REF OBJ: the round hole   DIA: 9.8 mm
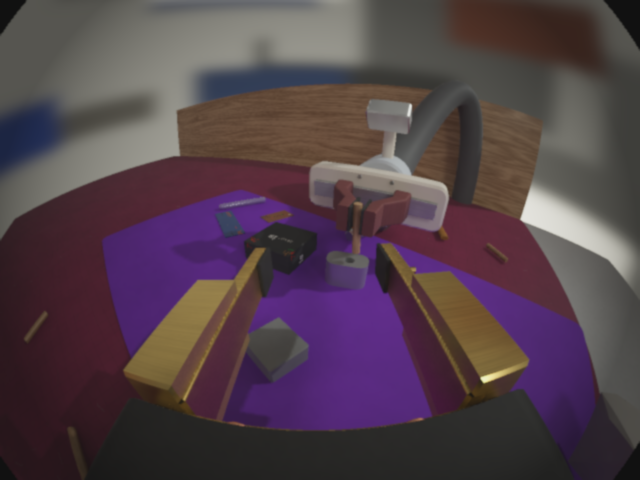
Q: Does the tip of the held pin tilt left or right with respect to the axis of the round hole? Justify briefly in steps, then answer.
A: Tip at x=355, y=252
30 mm back along its center line: x=357, y=220
If it were straight, that would be at x=359, y=221
The difference has a component of 2.7 px left
At about 1.19 px/mm, that's 2.7 / 1.19 = 2.3 mm
Its top leans asin(2.3 / 30) = 4° that way, so its tip points right
Answer: Right
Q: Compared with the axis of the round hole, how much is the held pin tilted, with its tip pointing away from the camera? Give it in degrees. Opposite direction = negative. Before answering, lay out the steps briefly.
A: If it were straight, the held pin would be seen about 59° from end-on
It's seen about 62° from end-on
Its top leans 62 - 59 = 3° farther from the camera, so its tip points closer to the camera
Answer: -3
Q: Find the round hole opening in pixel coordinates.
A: x=349, y=260
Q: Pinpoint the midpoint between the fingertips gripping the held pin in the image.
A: x=354, y=221
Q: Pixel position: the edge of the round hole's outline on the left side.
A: x=344, y=259
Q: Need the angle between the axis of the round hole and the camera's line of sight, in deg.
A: 57
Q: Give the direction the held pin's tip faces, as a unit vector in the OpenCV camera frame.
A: [0.03, 0.89, 0.45]
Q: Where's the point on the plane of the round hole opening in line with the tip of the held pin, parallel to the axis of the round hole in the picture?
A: x=354, y=261
